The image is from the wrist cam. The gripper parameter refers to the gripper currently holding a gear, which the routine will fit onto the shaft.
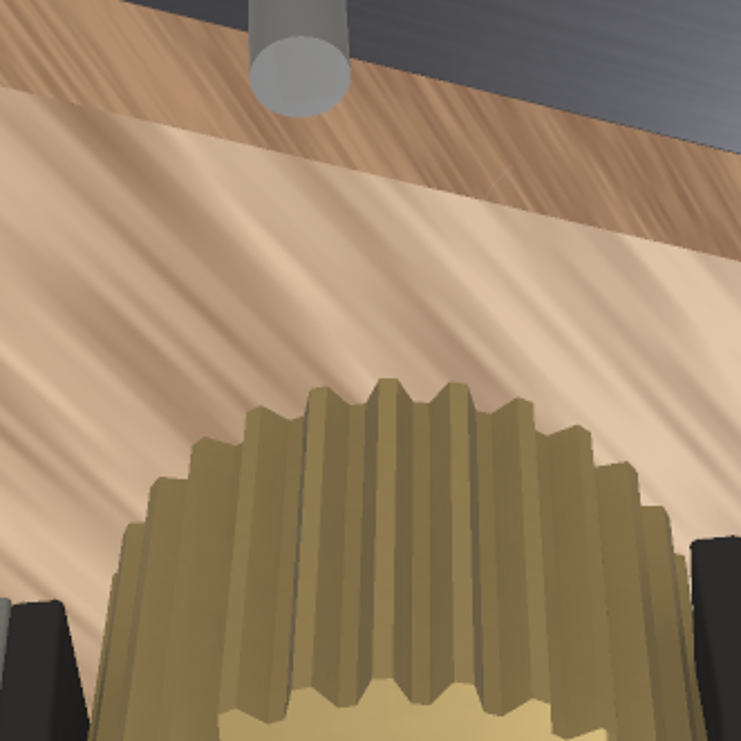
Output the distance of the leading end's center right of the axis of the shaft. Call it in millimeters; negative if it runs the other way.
+3.6

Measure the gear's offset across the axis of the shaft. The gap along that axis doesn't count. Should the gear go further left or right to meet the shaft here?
left

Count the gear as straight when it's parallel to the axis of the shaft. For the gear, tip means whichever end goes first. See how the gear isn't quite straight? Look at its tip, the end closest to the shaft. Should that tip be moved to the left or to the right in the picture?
Left

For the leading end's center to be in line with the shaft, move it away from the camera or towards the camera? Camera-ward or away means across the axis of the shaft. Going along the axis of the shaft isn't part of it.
towards

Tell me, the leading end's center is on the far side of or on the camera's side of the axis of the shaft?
far side

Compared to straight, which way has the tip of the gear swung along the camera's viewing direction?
Away from the camera

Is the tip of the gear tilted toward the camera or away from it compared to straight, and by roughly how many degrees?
Away from the camera, 5°
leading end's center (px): [400, 609]
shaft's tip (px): [300, 77]
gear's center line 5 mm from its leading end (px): [400, 683]
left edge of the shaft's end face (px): [249, 80]
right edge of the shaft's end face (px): [350, 74]
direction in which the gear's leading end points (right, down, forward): [-0.01, -0.47, 0.88]
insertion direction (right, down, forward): [-0.08, -0.55, 0.83]
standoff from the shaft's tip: 30.6 mm
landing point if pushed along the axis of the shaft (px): [370, 210]
